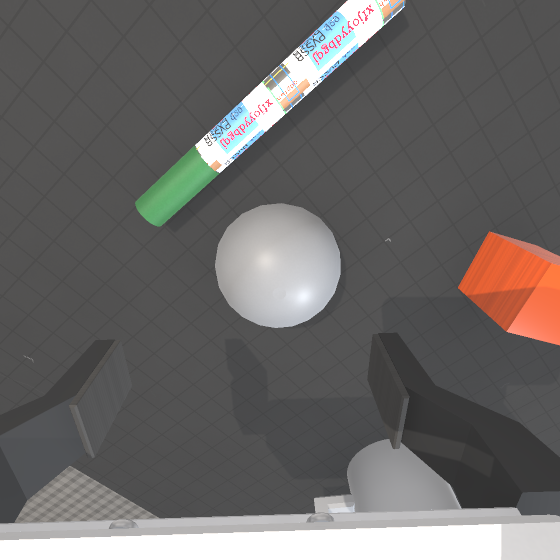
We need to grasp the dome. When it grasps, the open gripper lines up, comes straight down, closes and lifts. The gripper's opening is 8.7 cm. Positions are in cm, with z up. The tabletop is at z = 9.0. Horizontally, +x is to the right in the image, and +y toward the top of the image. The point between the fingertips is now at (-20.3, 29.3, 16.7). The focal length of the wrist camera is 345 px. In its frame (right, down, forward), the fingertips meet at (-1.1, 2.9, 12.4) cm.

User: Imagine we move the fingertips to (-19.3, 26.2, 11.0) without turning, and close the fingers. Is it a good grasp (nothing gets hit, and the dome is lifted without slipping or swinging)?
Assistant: No

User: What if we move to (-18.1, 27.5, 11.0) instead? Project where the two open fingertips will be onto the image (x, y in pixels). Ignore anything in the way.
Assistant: (215, 320) and (379, 316)

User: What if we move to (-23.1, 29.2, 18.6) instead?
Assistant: (8, 406) and (293, 398)

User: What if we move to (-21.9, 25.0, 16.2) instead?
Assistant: (112, 437) and (317, 431)

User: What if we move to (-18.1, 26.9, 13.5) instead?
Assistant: (208, 358) and (391, 353)

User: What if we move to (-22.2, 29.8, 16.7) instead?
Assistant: (69, 351) and (317, 345)

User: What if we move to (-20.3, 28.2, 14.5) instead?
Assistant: (151, 351) and (353, 346)

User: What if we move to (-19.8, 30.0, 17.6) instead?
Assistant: (126, 362) and (393, 356)
